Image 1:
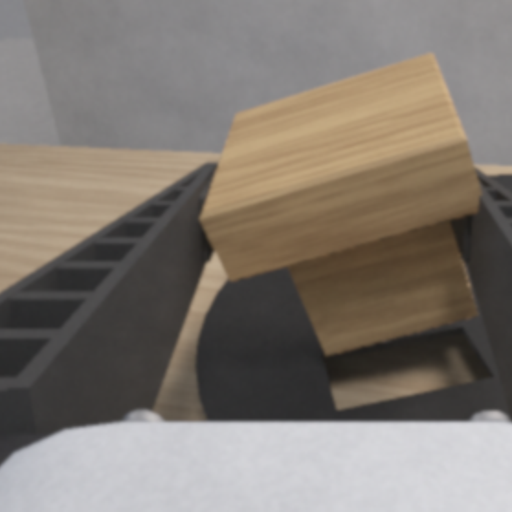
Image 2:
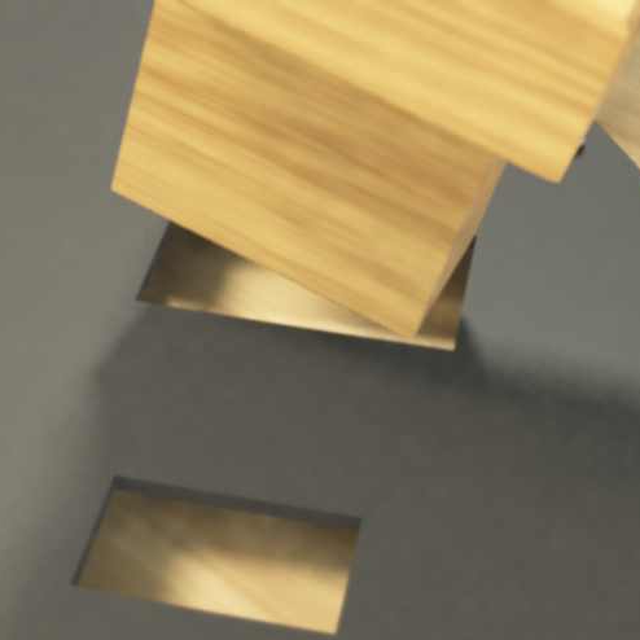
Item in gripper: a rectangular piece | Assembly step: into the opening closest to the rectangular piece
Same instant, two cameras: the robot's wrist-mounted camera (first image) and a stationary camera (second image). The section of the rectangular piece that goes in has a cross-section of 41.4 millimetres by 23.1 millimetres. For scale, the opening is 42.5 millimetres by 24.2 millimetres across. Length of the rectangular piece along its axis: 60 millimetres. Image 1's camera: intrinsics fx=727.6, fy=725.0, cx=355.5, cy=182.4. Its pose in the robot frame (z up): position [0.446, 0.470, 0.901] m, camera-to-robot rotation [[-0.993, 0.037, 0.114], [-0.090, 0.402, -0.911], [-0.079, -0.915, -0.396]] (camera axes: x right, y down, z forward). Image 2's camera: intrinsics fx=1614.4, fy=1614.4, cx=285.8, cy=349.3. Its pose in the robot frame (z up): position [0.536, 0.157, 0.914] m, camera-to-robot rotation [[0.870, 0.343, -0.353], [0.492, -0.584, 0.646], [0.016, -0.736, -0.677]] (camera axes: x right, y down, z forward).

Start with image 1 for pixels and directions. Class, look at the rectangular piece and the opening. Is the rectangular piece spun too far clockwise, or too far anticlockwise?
clockwise
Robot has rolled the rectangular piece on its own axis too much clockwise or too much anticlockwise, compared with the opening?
clockwise
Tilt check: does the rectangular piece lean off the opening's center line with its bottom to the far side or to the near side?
Far side
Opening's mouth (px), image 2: (310, 267)
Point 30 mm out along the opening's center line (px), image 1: (398, 270)
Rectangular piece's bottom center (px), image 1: (399, 312)
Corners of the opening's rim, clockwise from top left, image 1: (321, 354), (463, 326), (494, 376), (337, 409)
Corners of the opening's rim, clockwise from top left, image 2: (181, 192), (477, 235), (453, 349), (134, 300)
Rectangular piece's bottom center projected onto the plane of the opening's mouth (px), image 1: (401, 349)
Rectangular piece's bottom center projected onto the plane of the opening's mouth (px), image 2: (292, 298)
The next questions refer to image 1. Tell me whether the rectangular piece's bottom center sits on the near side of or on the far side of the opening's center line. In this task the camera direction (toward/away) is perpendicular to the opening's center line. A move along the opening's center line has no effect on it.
Far side
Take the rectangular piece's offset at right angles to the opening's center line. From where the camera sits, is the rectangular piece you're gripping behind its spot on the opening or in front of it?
Behind
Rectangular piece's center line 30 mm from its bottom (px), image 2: (360, 27)
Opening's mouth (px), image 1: (404, 365)
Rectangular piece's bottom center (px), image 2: (293, 222)
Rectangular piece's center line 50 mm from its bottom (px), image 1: (342, 156)
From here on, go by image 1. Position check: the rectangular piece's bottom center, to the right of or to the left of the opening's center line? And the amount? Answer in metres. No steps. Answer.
Left, 0.0006 m
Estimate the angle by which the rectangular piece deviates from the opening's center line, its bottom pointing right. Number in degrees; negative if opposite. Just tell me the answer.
13.1
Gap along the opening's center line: 0.0127 m
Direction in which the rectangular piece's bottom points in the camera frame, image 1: [0.30, 0.84, 0.44]
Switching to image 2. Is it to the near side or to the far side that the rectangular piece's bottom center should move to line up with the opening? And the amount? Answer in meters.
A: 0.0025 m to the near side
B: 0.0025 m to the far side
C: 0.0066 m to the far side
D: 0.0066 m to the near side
C
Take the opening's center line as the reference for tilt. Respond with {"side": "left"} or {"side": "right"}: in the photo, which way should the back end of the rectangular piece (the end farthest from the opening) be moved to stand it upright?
{"side": "left"}
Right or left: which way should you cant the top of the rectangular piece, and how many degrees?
Left, 13.7 degrees
